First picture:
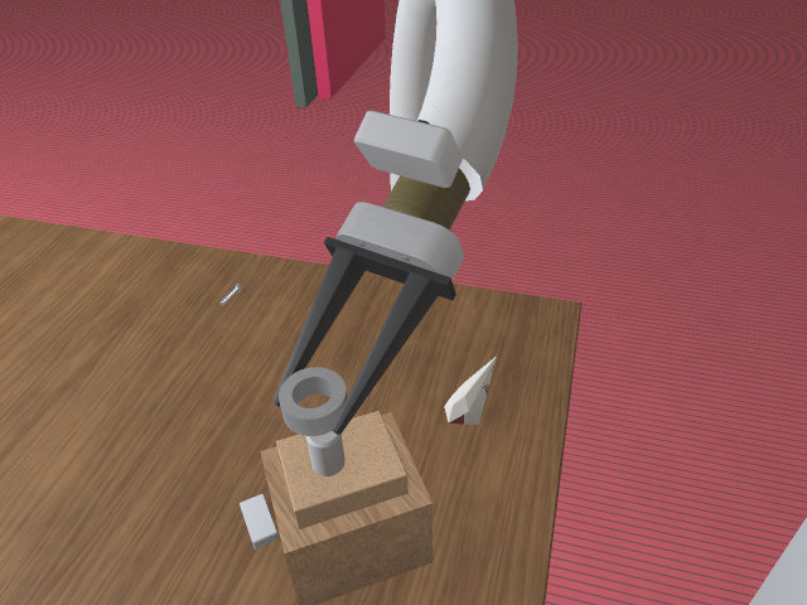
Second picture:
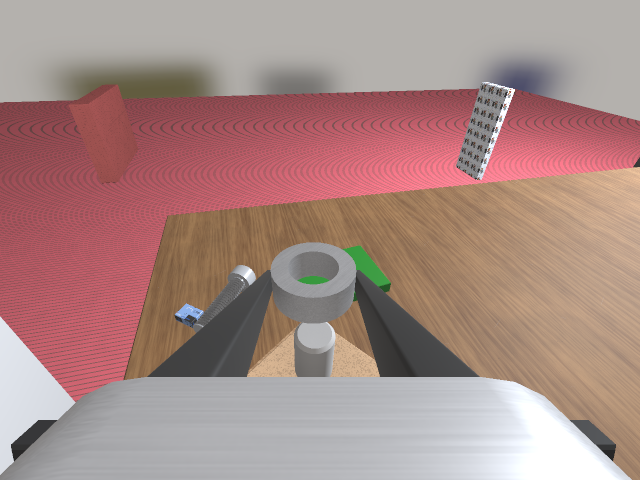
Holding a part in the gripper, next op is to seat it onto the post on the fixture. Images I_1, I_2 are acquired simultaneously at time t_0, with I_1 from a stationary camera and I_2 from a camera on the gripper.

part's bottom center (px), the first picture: (315, 409)
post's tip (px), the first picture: (323, 431)
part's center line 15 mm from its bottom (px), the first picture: (312, 394)
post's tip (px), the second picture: (314, 333)
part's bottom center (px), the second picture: (313, 292)
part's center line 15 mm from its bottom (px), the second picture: (313, 270)
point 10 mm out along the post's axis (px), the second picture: (315, 321)
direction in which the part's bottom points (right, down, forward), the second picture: [0.00, 0.84, 0.55]
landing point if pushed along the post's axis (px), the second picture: (312, 326)
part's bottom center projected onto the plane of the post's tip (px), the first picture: (320, 437)

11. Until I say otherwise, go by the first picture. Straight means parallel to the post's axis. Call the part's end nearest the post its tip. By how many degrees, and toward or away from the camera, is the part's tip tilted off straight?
2 degrees, away from the camera.

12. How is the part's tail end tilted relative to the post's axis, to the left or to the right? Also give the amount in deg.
left, 1°

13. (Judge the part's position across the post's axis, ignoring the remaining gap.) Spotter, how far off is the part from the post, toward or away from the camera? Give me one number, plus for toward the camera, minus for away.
+4.2 mm

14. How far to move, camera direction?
4.2 mm away from the camera.
